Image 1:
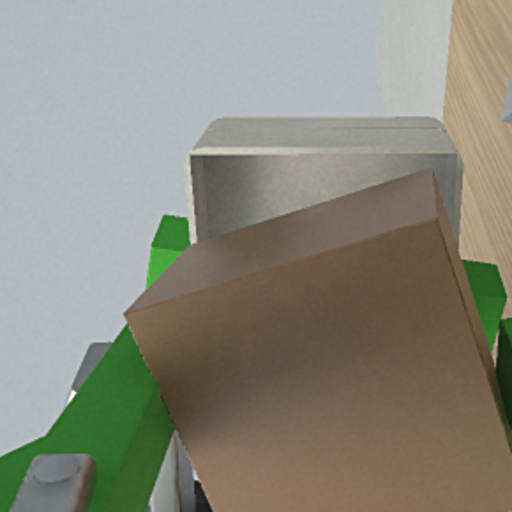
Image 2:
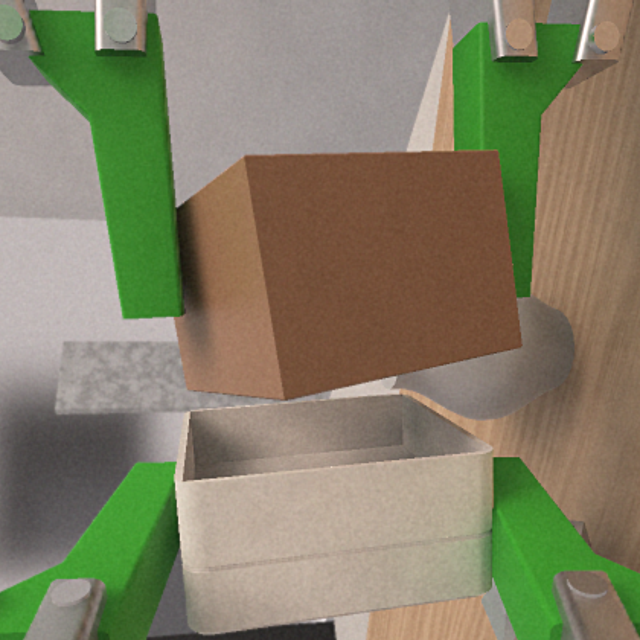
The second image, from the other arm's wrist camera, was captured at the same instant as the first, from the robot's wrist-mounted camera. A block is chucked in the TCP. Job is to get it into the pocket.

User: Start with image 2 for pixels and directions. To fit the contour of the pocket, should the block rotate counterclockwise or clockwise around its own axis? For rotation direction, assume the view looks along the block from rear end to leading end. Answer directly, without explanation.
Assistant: clockwise

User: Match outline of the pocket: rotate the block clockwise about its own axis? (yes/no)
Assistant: yes

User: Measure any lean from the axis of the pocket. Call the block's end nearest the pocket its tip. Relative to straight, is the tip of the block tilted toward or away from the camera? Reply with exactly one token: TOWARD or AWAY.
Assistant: TOWARD

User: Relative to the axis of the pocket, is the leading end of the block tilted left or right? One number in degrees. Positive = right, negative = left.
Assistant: 6

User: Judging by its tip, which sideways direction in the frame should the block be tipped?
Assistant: Left

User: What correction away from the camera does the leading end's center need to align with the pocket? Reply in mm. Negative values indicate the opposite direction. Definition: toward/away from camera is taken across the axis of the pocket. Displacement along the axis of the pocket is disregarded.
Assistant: 3

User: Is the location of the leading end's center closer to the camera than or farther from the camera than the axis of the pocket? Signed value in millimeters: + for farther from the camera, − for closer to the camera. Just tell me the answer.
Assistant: -3

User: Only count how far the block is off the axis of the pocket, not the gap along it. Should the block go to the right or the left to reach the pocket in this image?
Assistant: The left

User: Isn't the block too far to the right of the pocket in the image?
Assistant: Yes

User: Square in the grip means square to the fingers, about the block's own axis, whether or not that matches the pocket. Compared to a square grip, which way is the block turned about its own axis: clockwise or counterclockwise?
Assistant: counterclockwise

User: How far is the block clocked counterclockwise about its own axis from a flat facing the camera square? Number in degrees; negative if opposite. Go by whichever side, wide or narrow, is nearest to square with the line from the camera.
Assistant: 30

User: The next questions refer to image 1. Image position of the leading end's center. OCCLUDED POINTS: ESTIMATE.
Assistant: (349, 321)

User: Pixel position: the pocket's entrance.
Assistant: (325, 275)

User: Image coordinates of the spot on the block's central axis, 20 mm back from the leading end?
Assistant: (338, 373)

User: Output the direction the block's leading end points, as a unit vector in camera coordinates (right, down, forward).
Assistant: [0.09, -0.30, 0.95]

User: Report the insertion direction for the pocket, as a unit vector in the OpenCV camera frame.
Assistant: [-0.01, -0.39, 0.92]

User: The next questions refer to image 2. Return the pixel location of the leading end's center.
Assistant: (342, 370)

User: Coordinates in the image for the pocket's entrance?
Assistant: (316, 427)

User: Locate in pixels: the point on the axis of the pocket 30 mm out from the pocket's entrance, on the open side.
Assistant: (308, 261)

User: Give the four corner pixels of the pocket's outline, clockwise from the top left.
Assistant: (190, 411), (401, 394), (490, 450), (182, 481)

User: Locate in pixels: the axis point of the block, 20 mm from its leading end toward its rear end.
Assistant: (324, 256)

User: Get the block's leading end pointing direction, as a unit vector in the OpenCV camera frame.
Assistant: [0.15, 0.98, 0.11]

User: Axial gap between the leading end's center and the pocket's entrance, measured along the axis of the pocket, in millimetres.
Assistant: 11 mm

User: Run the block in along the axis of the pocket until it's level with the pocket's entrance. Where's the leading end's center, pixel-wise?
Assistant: (344, 430)

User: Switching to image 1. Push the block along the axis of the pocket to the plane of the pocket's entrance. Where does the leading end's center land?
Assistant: (349, 293)

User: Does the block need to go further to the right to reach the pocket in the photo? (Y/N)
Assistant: N

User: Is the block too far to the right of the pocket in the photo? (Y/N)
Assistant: Y
